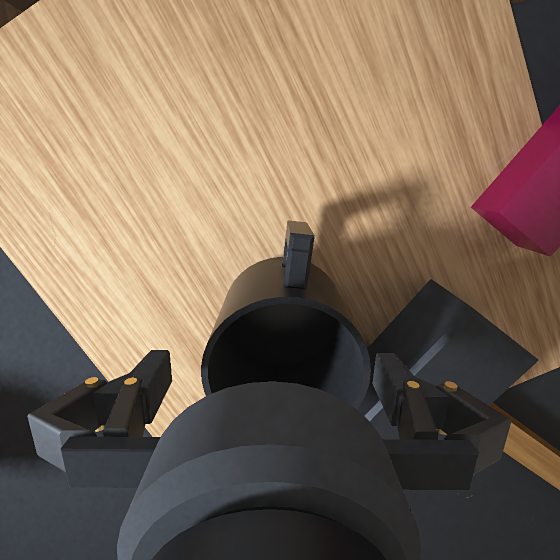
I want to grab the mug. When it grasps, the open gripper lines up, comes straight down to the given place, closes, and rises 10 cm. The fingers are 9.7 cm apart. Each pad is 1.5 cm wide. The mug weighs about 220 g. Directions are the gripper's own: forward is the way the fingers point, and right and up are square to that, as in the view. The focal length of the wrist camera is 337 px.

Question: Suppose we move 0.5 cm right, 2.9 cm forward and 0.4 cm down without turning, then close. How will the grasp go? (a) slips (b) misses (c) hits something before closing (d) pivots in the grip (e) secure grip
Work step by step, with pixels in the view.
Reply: Open fingertips: [196, 344] and [368, 347]
Their height above the table: 5.6 cm
Way in: clear.
The fingers overlap it by 2.2 cm from their tips.
Width at the pads: 8.5 cm
Once gripped, the pads press on it head-on.
Weight: about 220 g
Center of mass: [285, 326], 0.3 cm horizontally from the middle of where it's gripped
The pads can hold that.
Answer: e

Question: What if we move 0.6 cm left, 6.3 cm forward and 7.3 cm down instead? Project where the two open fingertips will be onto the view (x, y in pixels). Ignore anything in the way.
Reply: [197, 406] and [331, 408]

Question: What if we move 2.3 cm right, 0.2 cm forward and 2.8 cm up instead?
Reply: [217, 310] and [428, 313]

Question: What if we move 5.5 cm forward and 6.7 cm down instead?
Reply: [202, 407] and [342, 408]

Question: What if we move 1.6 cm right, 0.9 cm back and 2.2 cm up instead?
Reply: [198, 334] and [421, 337]

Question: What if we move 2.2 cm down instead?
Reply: [174, 405] and [369, 407]

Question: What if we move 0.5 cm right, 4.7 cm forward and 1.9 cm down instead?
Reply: [203, 351] and [357, 353]

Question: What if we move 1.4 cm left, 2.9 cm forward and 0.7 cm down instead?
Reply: [163, 348] and [334, 351]

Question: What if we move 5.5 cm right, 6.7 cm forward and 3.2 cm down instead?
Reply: [282, 354] and [420, 356]
